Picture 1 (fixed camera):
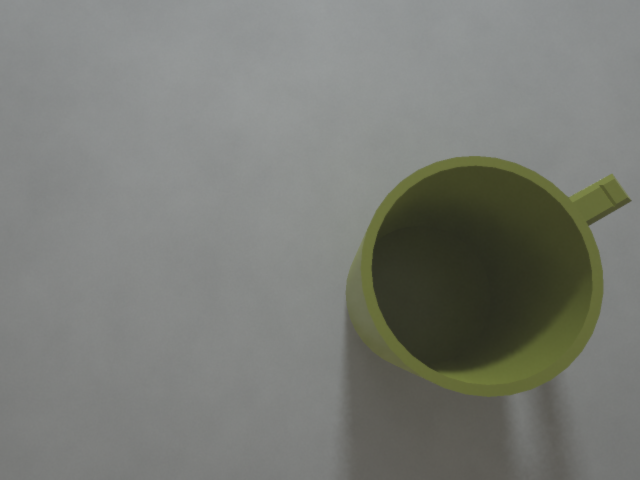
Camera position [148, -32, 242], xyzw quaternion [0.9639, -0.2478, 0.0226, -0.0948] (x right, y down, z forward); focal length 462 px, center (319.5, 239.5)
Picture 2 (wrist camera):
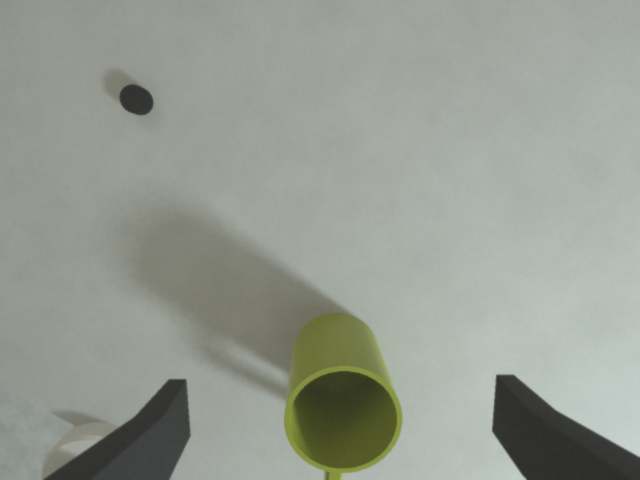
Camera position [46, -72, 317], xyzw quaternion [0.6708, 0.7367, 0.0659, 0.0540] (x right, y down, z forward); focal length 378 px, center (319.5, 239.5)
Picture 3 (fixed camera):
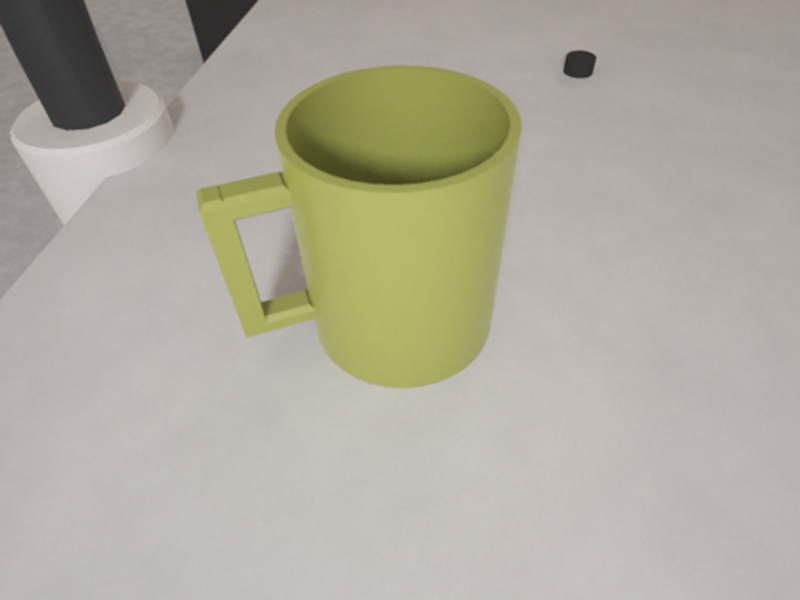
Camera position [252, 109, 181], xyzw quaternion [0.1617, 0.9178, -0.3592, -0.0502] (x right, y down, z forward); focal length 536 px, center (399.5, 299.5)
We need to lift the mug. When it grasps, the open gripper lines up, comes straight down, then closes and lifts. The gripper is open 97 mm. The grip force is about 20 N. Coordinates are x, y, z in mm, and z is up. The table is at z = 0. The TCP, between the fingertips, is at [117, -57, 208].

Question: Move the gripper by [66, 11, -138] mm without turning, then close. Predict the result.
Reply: It's held firmly, and lifts cleanly.

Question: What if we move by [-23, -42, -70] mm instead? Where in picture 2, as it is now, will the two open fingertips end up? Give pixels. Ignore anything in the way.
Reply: [152, 270] and [351, 268]

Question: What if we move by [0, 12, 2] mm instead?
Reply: [226, 415] and [535, 410]
